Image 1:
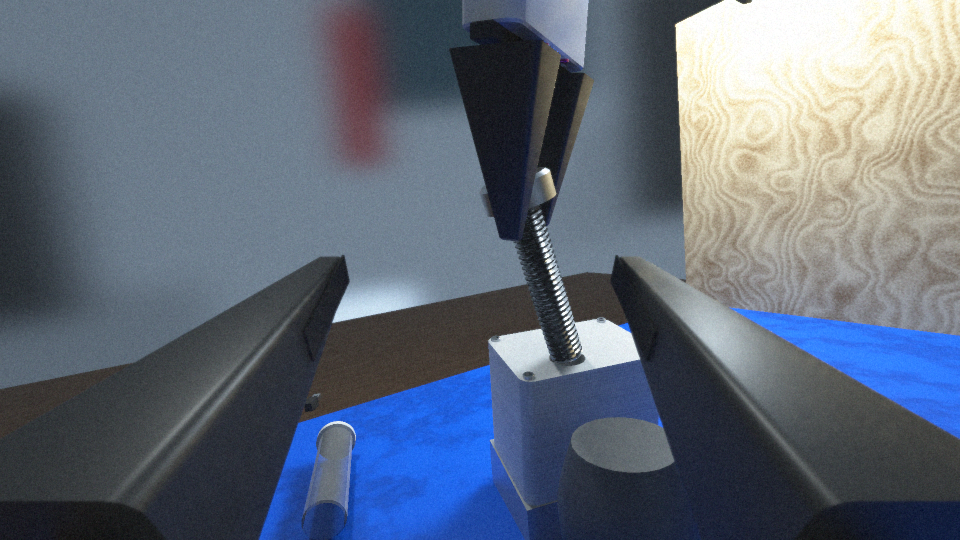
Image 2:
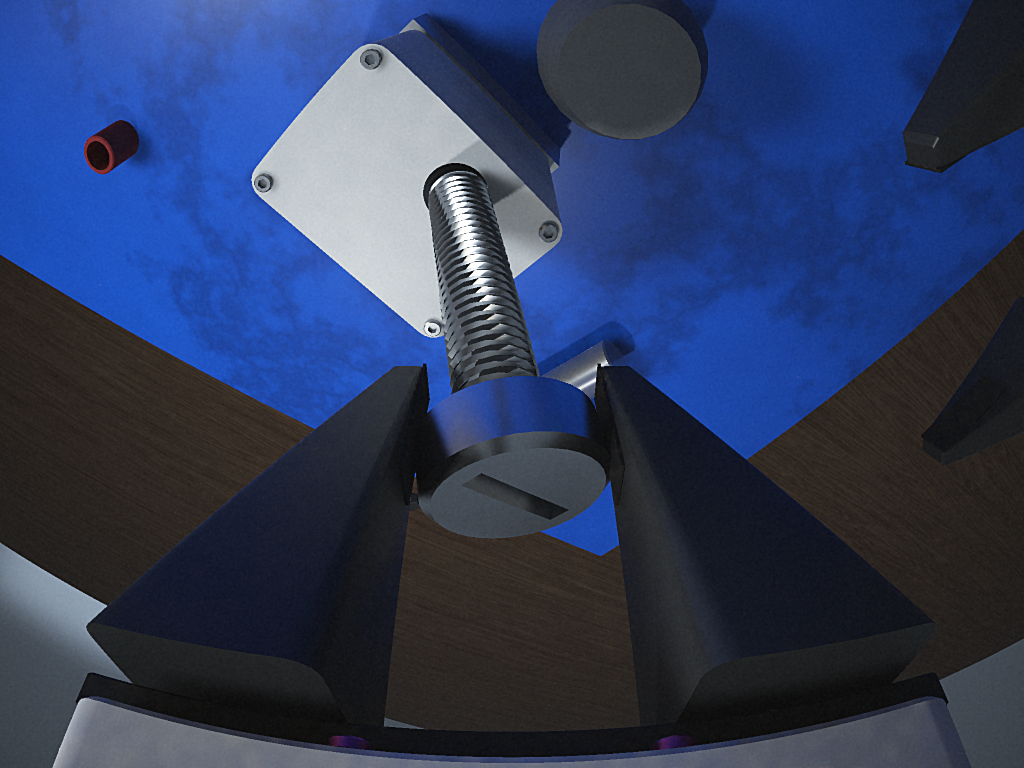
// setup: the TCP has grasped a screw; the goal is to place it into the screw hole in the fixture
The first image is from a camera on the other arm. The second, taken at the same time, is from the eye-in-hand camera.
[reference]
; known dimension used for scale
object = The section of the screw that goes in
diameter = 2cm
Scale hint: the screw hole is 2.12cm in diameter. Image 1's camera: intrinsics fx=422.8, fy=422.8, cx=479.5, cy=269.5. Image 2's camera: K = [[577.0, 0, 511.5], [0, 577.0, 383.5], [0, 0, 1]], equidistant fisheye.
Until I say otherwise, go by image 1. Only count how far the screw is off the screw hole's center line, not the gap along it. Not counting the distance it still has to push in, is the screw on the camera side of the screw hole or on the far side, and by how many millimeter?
On the camera side, 1.1 mm.

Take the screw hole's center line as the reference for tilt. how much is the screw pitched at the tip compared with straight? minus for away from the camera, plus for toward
-6.7°

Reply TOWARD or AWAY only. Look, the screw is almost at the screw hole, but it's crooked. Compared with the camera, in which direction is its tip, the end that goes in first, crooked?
AWAY

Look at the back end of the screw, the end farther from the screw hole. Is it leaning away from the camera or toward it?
Toward it

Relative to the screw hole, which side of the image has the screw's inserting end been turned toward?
Right
